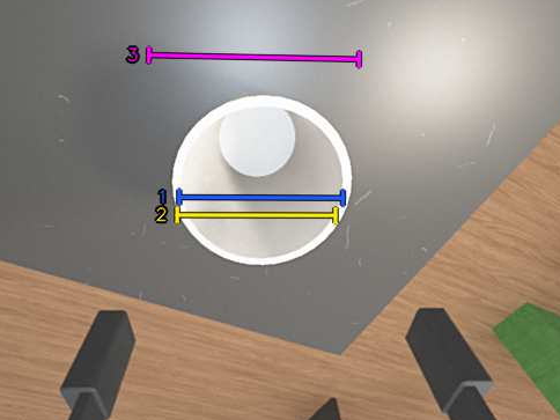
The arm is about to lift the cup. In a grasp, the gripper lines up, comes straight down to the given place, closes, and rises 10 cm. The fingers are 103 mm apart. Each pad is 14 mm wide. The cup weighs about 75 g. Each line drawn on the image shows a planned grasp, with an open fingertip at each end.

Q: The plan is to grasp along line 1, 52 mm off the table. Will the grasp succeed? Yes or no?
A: Yes
